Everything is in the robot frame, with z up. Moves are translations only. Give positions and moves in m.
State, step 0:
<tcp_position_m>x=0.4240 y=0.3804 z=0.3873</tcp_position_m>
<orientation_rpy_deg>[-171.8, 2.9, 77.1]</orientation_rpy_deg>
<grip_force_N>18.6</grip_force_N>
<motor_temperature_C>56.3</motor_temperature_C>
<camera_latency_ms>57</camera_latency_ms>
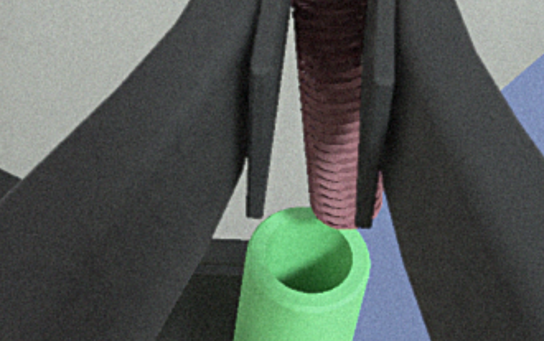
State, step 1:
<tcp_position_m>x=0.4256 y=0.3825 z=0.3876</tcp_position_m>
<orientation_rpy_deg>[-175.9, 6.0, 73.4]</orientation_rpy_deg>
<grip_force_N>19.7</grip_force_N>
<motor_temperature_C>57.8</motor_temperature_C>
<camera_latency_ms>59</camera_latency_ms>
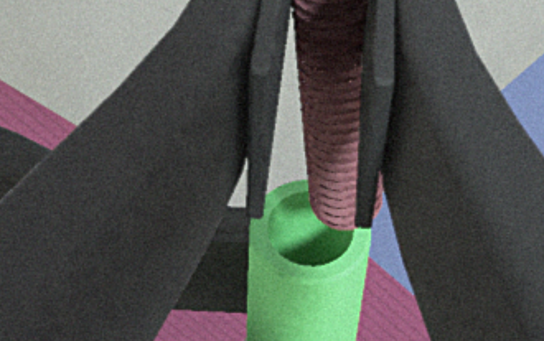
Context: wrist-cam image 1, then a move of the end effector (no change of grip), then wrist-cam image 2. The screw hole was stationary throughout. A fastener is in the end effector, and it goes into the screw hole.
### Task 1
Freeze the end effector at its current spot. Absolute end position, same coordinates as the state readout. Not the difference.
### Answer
x=0.4256 y=0.3825 z=0.3876

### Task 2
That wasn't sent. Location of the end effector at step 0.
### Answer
x=0.4240 y=0.3804 z=0.3873
